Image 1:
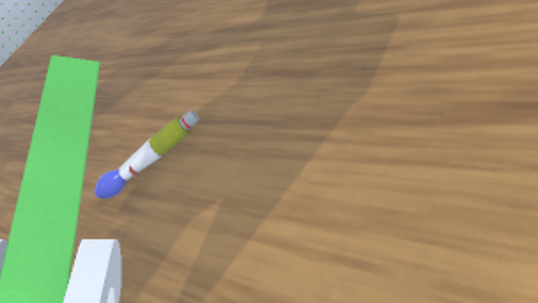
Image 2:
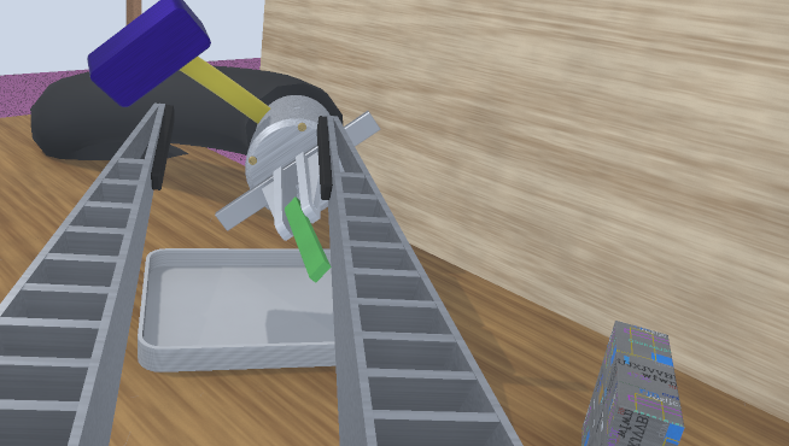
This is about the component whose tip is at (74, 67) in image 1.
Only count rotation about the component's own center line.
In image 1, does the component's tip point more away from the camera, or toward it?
Away
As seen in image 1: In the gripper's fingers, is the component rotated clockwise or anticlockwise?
Clockwise
